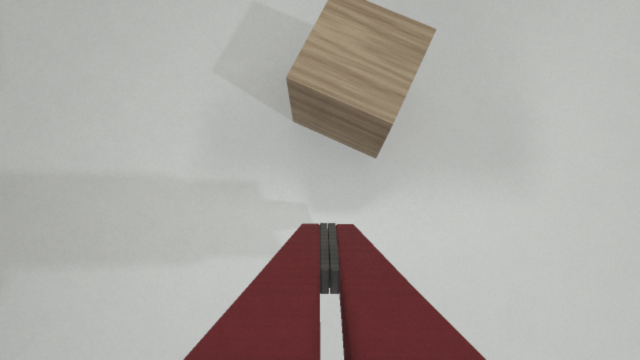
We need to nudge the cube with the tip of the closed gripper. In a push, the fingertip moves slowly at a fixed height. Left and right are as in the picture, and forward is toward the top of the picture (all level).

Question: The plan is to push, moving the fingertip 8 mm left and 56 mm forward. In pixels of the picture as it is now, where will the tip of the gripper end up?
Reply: [303, 69]

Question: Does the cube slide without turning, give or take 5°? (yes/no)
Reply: no

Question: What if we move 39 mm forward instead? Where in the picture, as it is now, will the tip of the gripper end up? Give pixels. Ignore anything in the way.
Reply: [327, 116]
